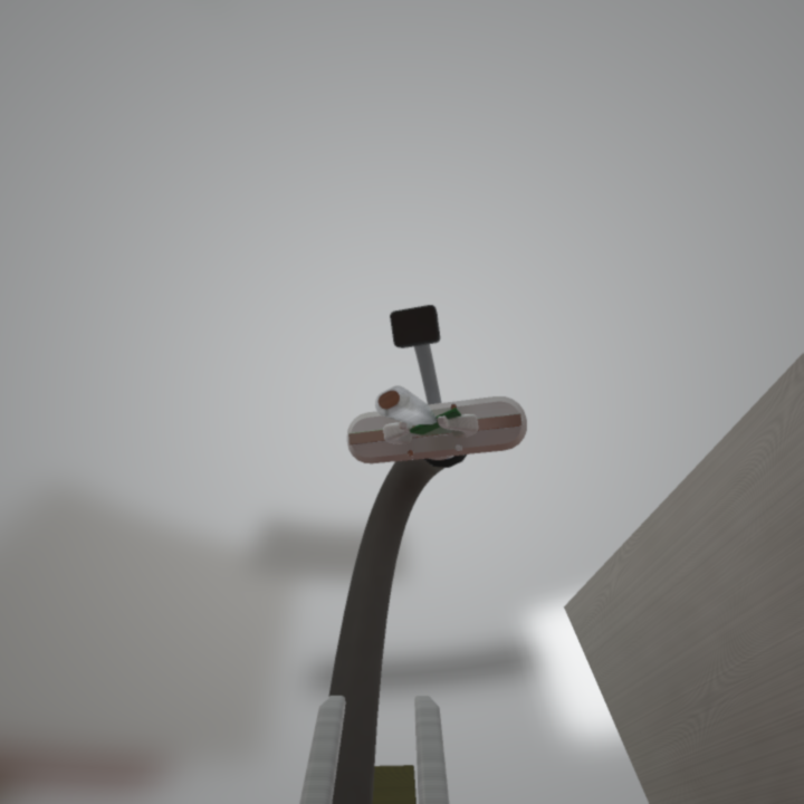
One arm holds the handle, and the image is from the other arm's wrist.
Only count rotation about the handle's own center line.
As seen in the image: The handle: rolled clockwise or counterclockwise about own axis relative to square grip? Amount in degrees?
18° counterclockwise

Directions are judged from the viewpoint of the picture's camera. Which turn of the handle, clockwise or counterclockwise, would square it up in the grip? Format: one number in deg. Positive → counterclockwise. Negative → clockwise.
-18

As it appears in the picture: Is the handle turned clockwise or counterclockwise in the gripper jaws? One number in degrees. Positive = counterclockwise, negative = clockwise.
18
